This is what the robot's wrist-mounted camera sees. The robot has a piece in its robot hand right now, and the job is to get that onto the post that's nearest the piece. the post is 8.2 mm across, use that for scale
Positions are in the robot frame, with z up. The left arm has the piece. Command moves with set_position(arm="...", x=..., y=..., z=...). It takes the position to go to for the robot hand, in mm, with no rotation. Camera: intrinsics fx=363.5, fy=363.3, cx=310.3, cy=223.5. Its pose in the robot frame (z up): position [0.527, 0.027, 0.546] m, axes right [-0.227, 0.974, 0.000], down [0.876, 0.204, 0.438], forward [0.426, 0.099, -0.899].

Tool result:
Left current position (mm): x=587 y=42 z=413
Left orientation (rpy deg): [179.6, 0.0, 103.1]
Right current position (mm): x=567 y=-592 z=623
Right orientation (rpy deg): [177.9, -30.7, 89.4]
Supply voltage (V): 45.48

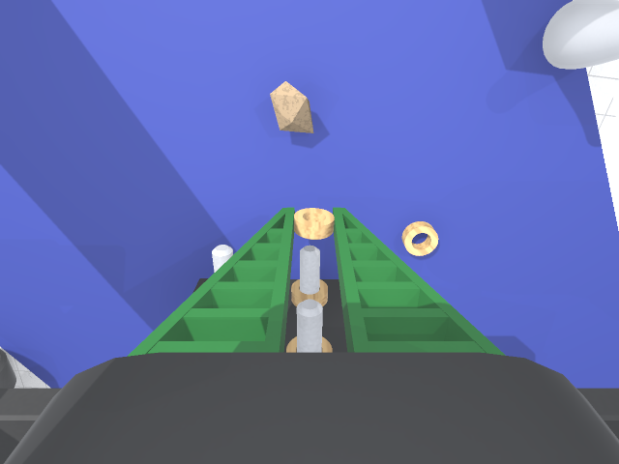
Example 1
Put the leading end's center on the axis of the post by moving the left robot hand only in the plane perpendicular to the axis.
set_position(arm="left", x=587, y=41, z=413)
